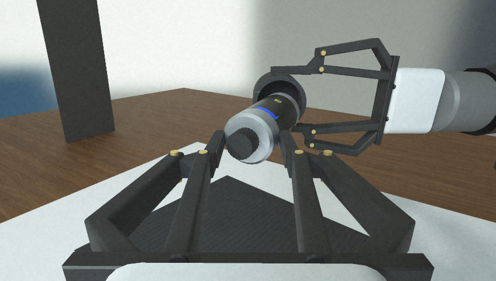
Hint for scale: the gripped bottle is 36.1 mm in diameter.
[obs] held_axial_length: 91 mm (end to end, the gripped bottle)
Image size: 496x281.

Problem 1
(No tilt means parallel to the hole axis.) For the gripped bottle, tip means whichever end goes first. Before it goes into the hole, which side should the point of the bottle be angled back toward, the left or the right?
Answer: It should be angled back toward the left.

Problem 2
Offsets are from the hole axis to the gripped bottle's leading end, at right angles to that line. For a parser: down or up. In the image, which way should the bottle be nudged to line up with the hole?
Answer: up

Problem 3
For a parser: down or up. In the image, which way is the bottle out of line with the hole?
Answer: down
